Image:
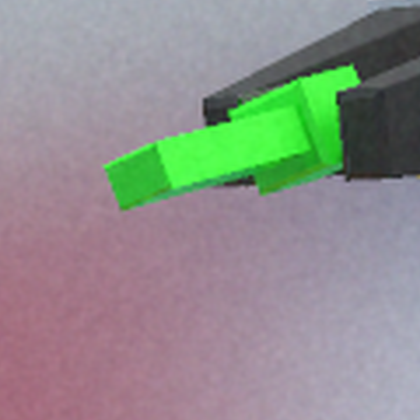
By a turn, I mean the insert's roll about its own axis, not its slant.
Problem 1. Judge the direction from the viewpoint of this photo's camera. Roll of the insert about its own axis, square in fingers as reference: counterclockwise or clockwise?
counterclockwise
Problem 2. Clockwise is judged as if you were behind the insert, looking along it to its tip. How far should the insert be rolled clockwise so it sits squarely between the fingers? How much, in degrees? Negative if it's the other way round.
-17.8
